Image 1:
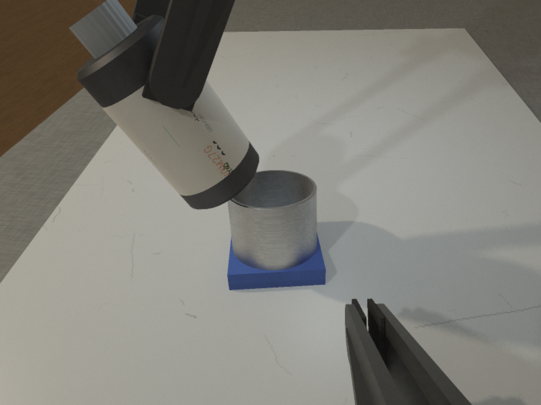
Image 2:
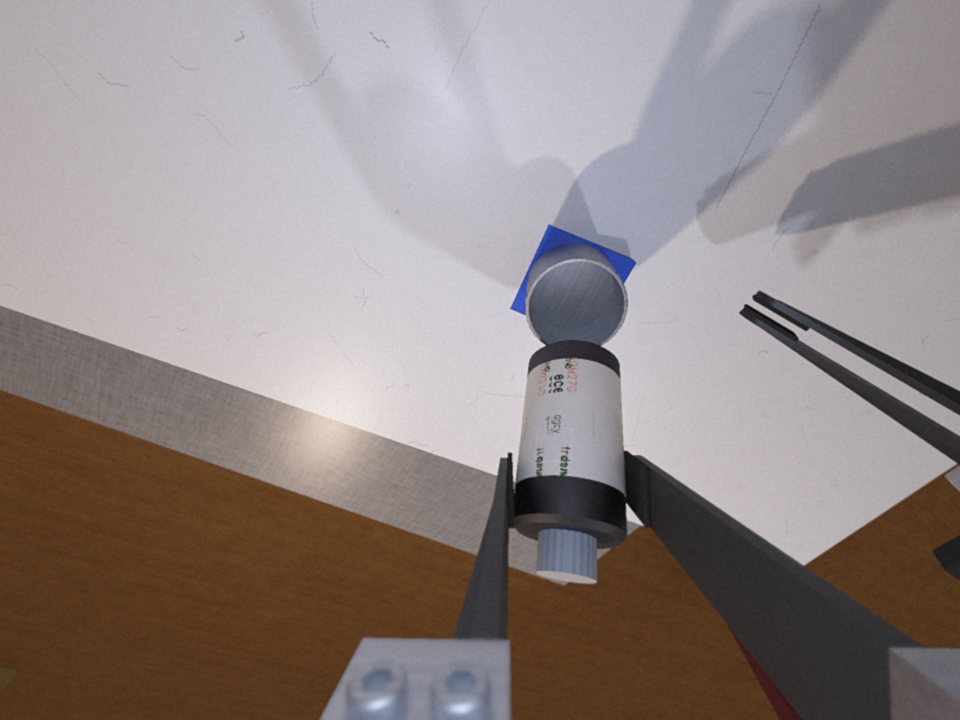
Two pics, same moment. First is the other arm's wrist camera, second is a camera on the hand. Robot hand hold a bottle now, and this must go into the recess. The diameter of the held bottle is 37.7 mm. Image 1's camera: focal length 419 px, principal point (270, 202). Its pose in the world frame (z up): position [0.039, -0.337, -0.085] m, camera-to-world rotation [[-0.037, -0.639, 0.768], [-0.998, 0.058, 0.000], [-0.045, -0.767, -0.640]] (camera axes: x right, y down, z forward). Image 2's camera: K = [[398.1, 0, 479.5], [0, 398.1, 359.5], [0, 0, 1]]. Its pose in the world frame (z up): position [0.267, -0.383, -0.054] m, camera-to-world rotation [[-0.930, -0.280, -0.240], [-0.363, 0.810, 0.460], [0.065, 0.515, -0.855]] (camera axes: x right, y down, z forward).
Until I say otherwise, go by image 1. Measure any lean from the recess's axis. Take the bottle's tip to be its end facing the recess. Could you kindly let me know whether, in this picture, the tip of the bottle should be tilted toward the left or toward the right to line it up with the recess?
The tip should be tilted toward the left.
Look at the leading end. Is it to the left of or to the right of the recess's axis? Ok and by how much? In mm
21 mm left
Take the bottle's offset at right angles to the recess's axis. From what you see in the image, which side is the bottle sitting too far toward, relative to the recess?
The left
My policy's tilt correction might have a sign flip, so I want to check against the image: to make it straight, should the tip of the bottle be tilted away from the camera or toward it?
The tip should be tilted toward the camera.
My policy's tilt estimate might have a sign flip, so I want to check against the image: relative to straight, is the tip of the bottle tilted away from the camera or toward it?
The tip is tilted away from the camera.
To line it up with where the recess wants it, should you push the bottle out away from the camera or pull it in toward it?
Push out
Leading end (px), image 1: (225, 181)
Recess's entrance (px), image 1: (271, 187)
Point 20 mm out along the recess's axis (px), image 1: (269, 147)
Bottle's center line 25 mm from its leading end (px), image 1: (191, 138)
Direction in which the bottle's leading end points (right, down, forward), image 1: [0.50, 0.68, 0.53]
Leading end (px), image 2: (573, 364)
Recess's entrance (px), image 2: (575, 308)
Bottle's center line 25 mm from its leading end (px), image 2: (571, 416)
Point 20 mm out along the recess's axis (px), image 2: (579, 325)
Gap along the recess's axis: 9 mm
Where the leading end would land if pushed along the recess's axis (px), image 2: (571, 355)
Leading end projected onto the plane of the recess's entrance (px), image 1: (227, 198)
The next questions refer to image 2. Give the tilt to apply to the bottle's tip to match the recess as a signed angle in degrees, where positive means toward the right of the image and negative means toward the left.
-10°
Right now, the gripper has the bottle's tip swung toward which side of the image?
Right
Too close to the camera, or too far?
Too far.
